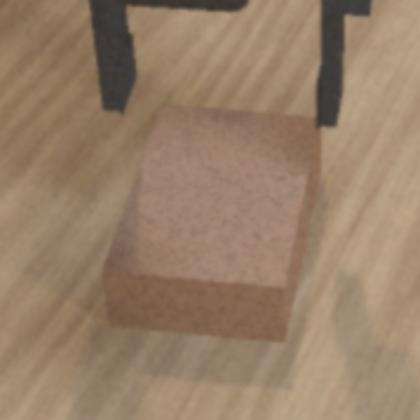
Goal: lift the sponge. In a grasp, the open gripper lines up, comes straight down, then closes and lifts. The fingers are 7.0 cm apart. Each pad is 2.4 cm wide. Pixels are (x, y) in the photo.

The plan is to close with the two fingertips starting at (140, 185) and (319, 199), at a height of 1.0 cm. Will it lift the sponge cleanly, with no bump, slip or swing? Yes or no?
Yes
